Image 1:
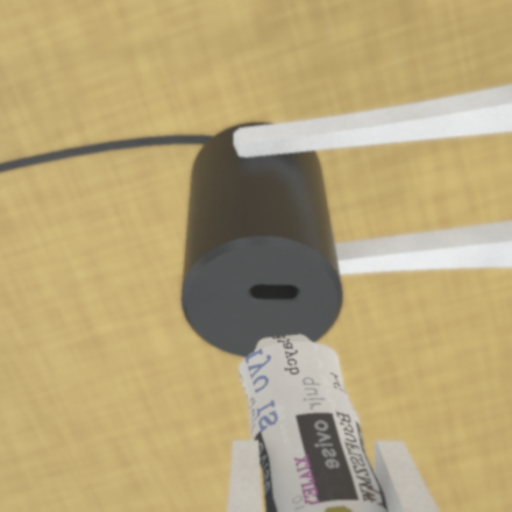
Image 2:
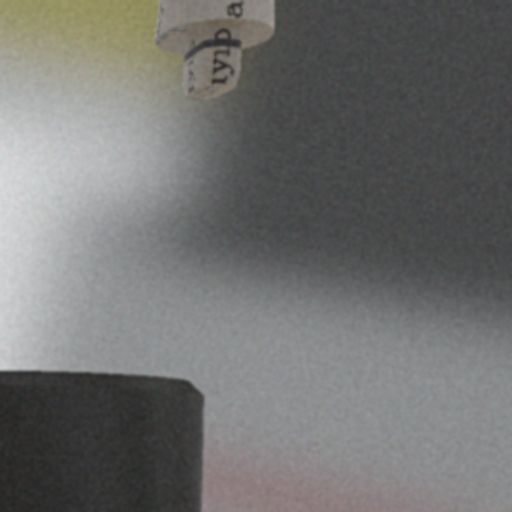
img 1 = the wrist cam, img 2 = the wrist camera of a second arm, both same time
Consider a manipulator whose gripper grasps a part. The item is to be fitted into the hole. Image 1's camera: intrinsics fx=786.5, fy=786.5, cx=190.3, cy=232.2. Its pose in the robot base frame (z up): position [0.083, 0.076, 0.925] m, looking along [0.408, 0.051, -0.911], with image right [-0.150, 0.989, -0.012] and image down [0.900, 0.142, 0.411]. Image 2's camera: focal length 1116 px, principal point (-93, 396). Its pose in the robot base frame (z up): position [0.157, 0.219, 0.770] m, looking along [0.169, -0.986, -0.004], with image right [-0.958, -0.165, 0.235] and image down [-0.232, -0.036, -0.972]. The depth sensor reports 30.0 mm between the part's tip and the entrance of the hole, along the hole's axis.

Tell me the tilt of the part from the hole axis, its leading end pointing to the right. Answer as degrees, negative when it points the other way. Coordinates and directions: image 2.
-2
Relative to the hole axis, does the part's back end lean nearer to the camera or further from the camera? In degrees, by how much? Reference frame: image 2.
Nearer, 8 deg
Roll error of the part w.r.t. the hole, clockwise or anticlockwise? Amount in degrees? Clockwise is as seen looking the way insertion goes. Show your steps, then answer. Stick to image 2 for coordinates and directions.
Across its leading end, its midline runs from (193, 91) to (225, 92)
Matched to the hole, that would run from (193, 91) to (226, 92)
So it's rolled about 2° anticlockwise
So: Anticlockwise, 2 deg
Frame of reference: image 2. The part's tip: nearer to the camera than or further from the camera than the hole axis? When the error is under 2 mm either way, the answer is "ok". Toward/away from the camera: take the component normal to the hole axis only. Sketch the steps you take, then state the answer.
Image 2: leading end at (209, 91), hole at (63, 378)
Image 1: leading end at (282, 343), hole at (274, 293)
Let g be the gap along the axis, d the offset away from image 2's camera, and s the offset to the right in image 2
s ≈ 14.0 mm
In image 2 it looks 29.9 mm out along the axis: 1.0 g - 0.05 d = 29.9
In image 1 it looks 0.9 mm across the axis (right is positive): -0.96 d + 0.28 s = 0.9
Solving: g = 30.1 mm, d = 3.1 mm
So: Further
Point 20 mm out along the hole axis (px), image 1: (278, 360)
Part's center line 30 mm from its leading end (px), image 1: (321, 489)
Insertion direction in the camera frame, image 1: [0.04, -0.59, 0.80]
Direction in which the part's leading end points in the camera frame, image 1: [-0.09, -0.59, 0.81]
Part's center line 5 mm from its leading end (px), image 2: (212, 42)
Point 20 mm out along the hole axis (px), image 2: (68, 183)
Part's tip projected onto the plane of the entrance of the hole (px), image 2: (203, 382)
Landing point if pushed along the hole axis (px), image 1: (275, 240)
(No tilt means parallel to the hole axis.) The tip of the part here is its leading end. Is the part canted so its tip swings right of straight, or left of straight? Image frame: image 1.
Left
